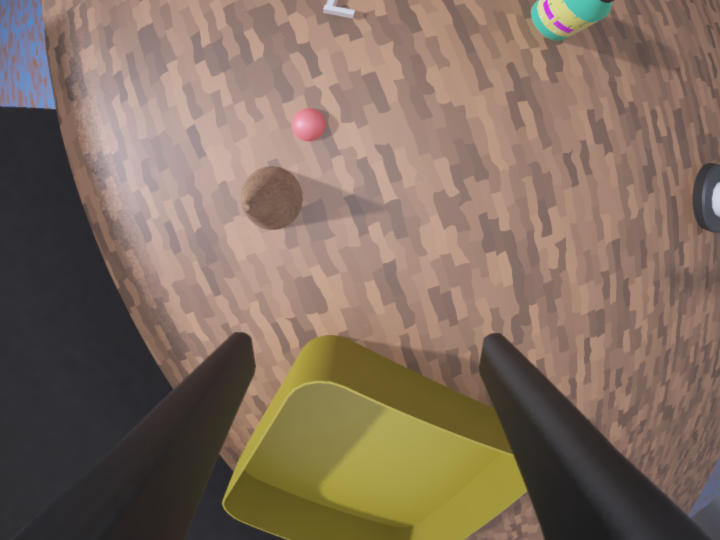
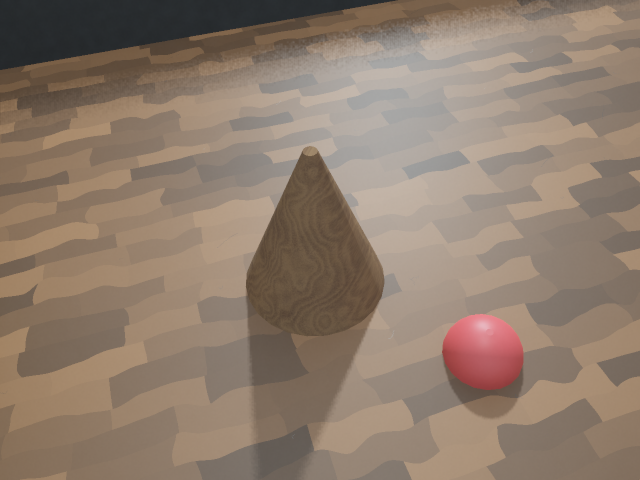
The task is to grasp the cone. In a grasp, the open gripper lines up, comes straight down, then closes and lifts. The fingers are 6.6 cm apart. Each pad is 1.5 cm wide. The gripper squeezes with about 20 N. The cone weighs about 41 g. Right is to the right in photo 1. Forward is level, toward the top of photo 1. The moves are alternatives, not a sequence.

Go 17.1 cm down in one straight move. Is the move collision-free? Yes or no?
Yes

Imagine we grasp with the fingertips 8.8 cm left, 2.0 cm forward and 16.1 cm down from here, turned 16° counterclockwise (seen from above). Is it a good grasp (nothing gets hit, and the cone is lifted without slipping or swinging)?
Yes

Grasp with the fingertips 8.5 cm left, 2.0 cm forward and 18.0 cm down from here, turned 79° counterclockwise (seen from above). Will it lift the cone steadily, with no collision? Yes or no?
Yes

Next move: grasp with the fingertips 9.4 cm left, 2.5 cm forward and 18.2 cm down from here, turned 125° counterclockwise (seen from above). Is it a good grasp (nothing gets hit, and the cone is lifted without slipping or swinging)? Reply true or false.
true

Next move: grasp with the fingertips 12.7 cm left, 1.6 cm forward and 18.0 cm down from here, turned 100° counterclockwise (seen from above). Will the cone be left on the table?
Yes.

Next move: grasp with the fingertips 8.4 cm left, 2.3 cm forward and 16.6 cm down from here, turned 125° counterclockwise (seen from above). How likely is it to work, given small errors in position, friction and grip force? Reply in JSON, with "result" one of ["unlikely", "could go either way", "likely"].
{"result": "likely"}

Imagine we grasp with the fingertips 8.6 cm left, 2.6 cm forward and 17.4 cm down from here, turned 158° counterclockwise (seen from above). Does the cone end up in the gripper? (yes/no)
yes

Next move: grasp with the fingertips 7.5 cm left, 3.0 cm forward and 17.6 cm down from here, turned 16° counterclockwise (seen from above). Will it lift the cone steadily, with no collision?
Yes
